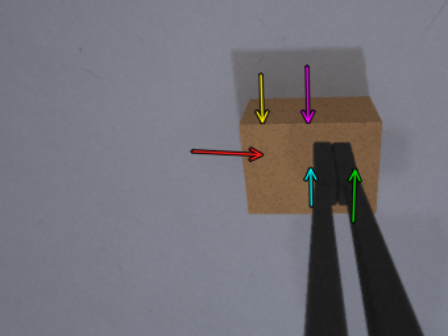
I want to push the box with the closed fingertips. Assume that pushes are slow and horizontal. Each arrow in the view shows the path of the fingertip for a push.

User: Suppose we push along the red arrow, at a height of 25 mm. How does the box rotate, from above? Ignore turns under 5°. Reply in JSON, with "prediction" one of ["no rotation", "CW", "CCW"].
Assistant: {"prediction": "no rotation"}
